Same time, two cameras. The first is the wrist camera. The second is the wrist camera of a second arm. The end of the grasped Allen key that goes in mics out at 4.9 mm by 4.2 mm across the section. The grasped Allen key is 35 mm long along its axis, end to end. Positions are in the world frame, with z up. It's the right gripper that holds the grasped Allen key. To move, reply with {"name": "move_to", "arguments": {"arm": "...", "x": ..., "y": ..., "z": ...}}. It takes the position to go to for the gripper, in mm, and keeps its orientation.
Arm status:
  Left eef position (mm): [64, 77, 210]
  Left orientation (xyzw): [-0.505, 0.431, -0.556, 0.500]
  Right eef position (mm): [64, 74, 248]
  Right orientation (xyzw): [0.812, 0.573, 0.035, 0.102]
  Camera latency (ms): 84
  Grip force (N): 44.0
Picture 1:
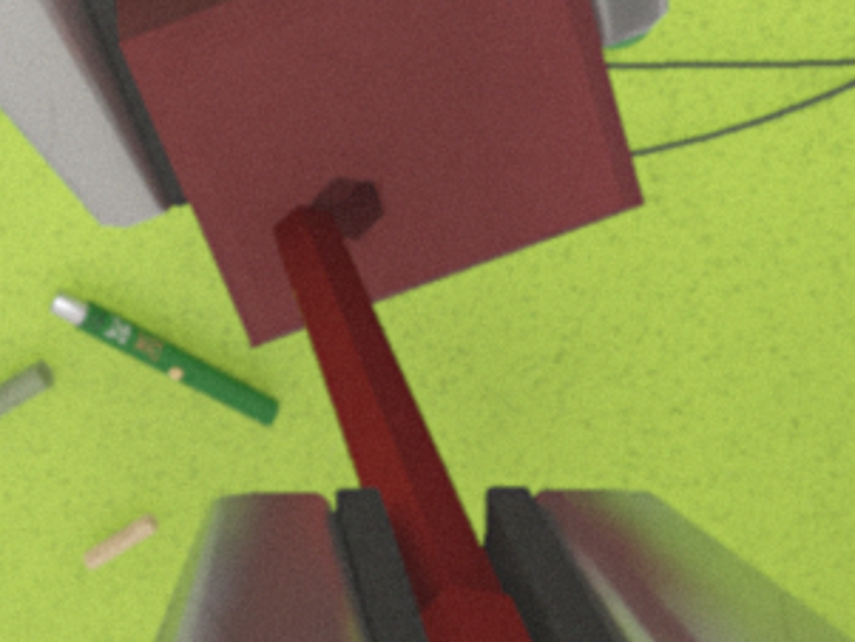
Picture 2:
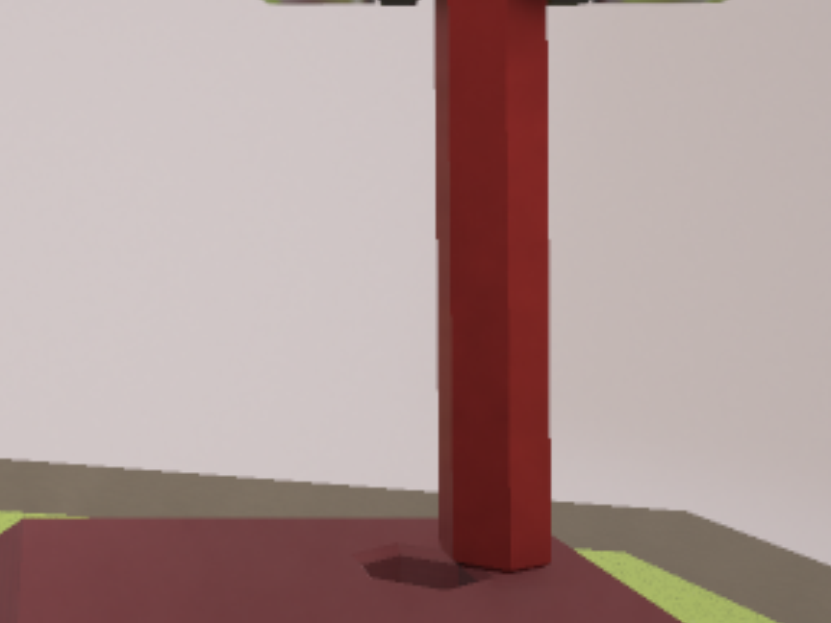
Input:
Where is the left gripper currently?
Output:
[64, 77, 210]
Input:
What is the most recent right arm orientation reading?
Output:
[0.812, 0.573, 0.035, 0.102]
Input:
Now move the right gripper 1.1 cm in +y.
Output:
{"name": "move_to", "arguments": {"arm": "right", "x": 64, "y": 85, "z": 248}}
